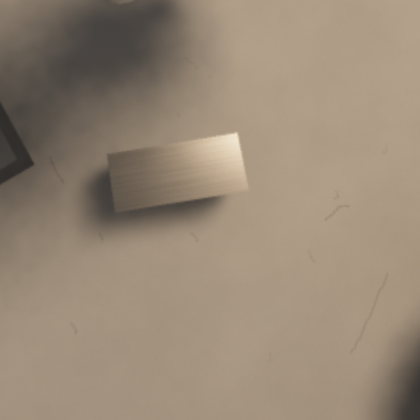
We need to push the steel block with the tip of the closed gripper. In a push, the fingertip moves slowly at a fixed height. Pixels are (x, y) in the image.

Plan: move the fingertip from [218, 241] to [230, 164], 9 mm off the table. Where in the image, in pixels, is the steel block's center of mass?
[174, 174]

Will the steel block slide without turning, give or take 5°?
No.
